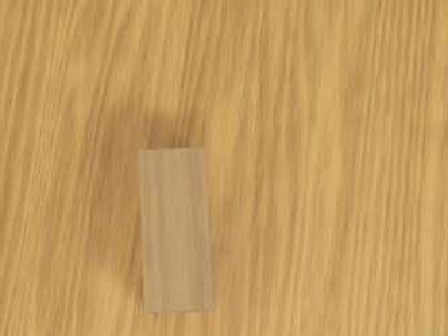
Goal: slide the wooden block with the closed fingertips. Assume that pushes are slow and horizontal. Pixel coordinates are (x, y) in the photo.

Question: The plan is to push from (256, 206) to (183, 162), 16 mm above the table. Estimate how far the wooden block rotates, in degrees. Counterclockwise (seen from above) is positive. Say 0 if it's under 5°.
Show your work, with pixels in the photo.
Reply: In the photo, it goes mostly left.
The center of mass is at (175, 234).
The push's line passes above the center of mass.
Pushing left, above the center of mass, turns it counterclockwise.
Answer: 25
